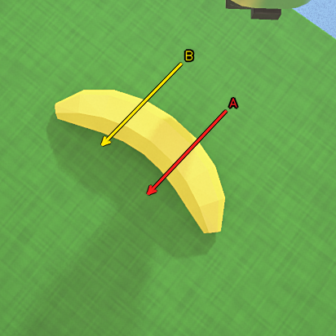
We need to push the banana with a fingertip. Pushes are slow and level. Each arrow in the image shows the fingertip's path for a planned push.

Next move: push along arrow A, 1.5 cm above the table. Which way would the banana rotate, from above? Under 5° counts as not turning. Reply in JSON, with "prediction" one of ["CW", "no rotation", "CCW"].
{"prediction": "CW"}
